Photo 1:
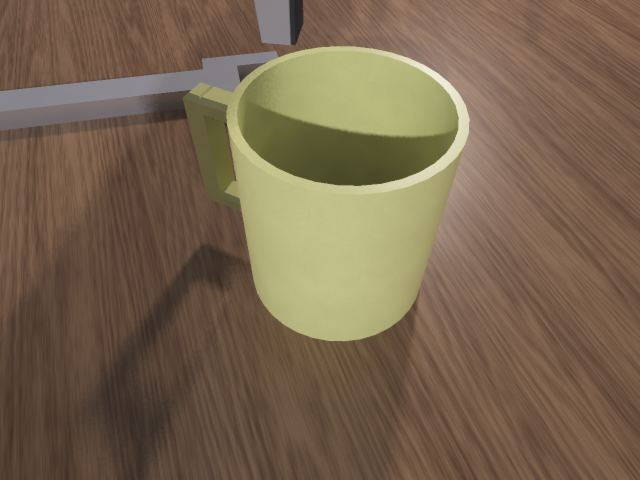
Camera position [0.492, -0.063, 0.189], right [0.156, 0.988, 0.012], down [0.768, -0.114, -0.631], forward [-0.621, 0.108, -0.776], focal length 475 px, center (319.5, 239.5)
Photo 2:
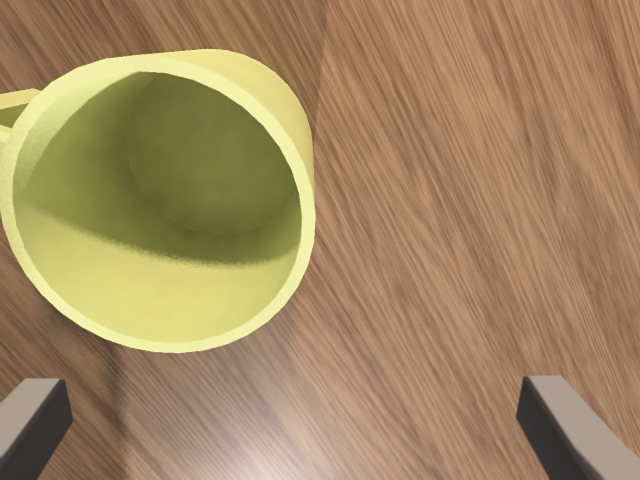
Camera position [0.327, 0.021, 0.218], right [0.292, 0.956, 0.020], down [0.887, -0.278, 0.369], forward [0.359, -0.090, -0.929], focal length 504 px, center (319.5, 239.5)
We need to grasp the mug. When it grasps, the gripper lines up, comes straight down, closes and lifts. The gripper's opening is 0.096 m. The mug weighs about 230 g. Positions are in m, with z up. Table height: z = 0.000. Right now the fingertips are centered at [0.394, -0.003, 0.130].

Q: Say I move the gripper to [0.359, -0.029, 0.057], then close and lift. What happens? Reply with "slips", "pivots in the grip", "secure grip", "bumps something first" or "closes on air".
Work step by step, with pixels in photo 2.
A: Open fingertips: [45, 187] and [339, 188]
Their height above the table: 0.057 m
Way in: clear.
The fingers overlap it by 0.034 m from their tips.
Width at the pads: 0.082 m
Once gripped, the pads press on it head-on.
Weight: about 230 g
Center of mass: [183, 167], 0.005 m horizontally from the middle of where it's gripped
The pads can hold that.
Answer: secure grip

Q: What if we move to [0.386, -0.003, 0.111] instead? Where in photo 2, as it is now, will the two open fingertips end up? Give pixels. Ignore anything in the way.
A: [89, 319] and [483, 318]

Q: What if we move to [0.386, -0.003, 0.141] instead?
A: [25, 408] and [535, 404]

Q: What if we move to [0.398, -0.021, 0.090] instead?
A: [83, 333] and [410, 332]
